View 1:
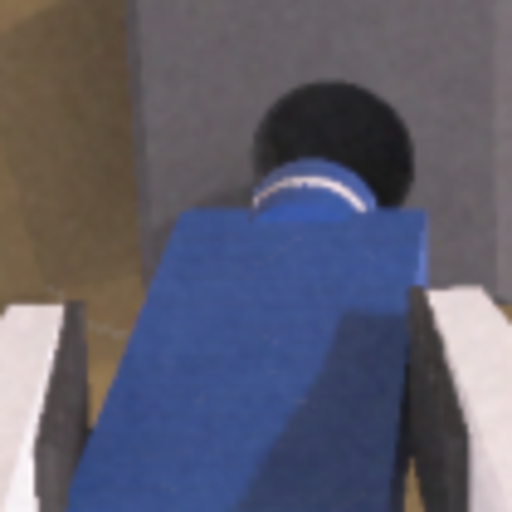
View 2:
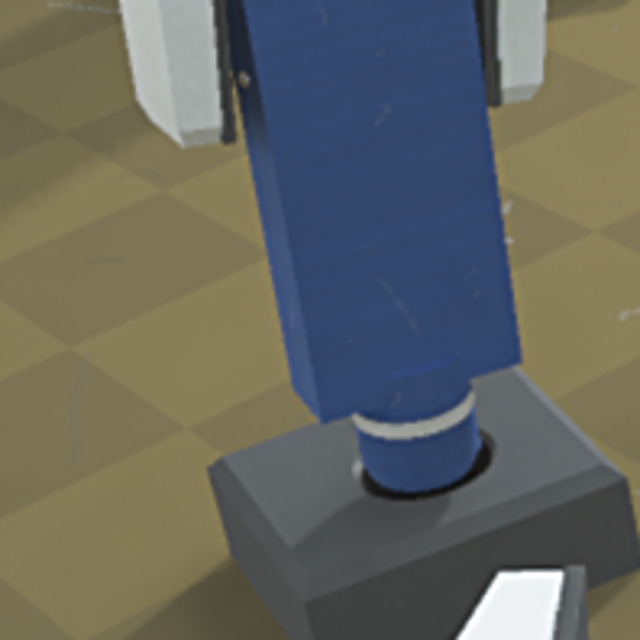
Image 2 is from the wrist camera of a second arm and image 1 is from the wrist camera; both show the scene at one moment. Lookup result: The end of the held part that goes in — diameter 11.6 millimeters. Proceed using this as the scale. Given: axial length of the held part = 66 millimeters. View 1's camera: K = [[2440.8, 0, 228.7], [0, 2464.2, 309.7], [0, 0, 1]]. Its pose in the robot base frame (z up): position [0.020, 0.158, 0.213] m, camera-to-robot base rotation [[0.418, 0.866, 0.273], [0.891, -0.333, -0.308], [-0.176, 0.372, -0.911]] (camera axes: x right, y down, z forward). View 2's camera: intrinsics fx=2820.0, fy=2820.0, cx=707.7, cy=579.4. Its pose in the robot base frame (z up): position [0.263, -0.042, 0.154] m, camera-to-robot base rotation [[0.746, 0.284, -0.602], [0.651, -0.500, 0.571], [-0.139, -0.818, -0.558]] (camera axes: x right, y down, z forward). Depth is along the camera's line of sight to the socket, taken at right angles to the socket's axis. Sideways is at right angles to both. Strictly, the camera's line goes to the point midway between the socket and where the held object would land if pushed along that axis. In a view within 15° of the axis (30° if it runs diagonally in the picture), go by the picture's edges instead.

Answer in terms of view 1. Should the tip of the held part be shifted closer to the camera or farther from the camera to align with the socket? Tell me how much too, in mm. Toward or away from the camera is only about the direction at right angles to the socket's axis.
5 mm closer
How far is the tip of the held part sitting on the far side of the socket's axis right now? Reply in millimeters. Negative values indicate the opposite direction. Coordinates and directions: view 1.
5
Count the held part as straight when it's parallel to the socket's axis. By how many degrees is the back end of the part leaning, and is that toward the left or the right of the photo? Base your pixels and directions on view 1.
3°, toward the right.
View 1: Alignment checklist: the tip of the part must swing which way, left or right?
right
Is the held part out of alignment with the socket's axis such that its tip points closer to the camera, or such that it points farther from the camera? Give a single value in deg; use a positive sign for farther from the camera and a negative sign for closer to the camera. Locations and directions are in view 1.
1
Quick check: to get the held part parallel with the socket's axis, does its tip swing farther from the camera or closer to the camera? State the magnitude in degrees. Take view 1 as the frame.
1° closer
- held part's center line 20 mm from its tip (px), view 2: (392, 279)
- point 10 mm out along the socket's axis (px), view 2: (404, 373)
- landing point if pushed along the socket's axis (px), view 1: (318, 208)
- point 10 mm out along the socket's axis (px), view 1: (316, 199)
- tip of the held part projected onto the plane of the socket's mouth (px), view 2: (427, 484)
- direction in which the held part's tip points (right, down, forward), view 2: [0.09, 0.84, 0.54]
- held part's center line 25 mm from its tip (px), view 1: (287, 326)
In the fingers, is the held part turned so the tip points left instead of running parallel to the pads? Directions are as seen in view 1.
no
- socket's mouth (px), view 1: (332, 161)
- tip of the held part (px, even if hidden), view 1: (314, 217)
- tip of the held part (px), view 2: (422, 464)
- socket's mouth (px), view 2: (424, 460)
